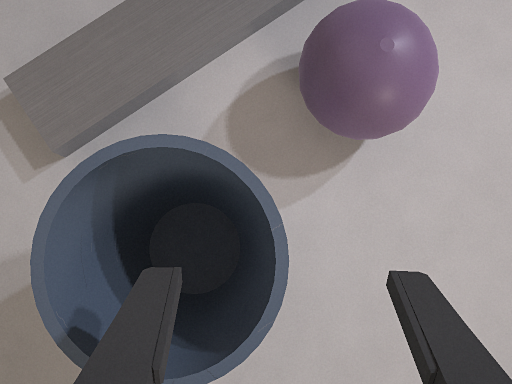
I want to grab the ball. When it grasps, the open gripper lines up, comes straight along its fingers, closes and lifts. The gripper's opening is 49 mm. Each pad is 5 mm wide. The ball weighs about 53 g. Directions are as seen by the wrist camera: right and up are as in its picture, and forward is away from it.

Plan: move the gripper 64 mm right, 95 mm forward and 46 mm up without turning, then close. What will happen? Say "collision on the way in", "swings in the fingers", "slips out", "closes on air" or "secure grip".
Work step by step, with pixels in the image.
Open fingertips: [359, 133] and [469, 135]
Their height above the table: 11 mm
Way in: a finger hits the ball at [356, 139].
Answer: collision on the way in
